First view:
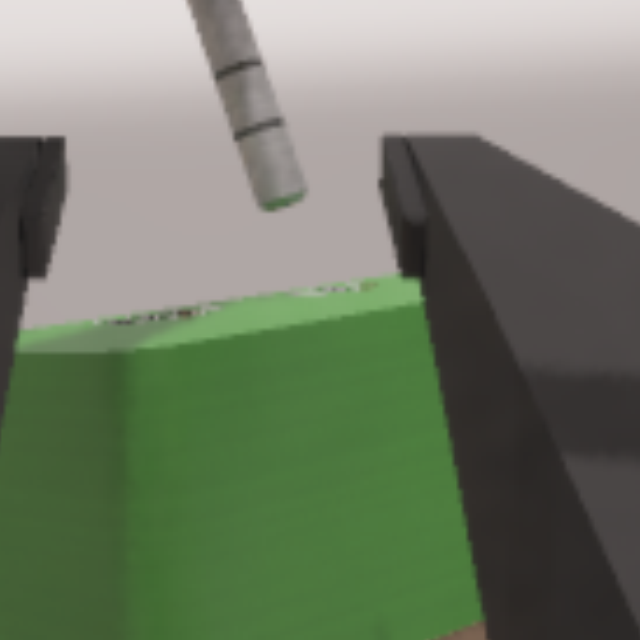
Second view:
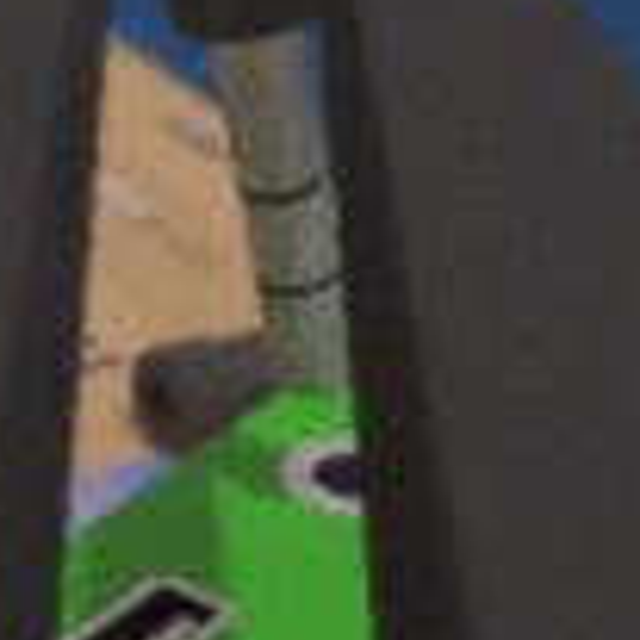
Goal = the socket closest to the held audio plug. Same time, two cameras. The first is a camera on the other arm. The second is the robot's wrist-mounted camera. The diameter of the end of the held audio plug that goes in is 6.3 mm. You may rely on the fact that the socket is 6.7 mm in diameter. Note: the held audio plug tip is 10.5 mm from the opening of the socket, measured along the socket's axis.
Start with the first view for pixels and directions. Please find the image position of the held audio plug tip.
[285, 206]
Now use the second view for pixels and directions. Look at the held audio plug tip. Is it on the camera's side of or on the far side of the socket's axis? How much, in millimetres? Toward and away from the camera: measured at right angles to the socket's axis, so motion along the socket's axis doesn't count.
Camera's side, 4.3 mm
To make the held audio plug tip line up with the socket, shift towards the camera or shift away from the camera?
Away
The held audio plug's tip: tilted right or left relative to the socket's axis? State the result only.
Right
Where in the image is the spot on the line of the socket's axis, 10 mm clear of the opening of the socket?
[367, 364]
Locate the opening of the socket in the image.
[355, 476]
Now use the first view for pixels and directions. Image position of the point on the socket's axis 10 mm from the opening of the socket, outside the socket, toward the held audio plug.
[324, 206]
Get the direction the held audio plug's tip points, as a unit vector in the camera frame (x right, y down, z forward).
[0.32, 0.94, -0.12]
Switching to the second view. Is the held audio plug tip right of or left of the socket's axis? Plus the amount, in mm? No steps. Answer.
Left, 3.4 mm
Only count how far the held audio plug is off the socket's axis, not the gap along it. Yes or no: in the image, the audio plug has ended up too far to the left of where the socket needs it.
Yes
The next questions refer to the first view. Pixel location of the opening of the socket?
[332, 289]
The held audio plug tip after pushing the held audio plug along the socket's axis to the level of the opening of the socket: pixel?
[295, 295]
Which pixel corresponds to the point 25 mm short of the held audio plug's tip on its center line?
[216, 8]
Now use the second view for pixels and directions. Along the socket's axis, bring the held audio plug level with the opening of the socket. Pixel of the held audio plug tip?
[306, 502]
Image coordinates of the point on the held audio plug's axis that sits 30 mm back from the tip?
[251, 9]
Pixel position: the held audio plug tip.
[318, 383]
